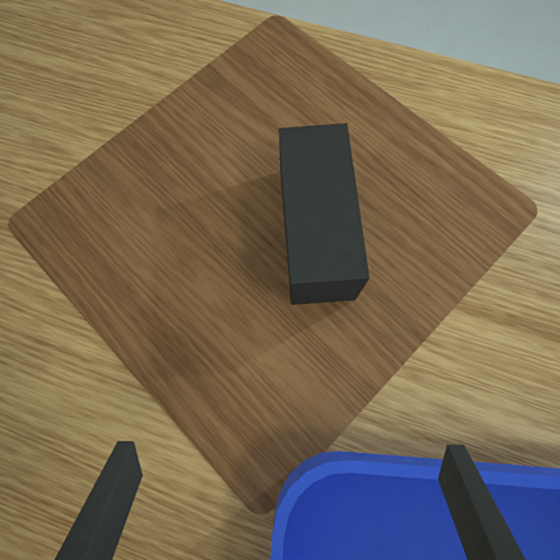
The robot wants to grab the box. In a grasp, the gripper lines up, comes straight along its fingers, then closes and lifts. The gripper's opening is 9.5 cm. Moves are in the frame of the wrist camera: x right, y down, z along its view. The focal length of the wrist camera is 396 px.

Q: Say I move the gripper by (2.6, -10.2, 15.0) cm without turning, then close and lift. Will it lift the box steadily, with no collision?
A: Yes.

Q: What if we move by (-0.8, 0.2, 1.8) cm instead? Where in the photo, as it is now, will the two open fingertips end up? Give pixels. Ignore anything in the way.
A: (133, 441) and (397, 443)

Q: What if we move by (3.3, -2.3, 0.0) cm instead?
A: (243, 385) and (548, 387)
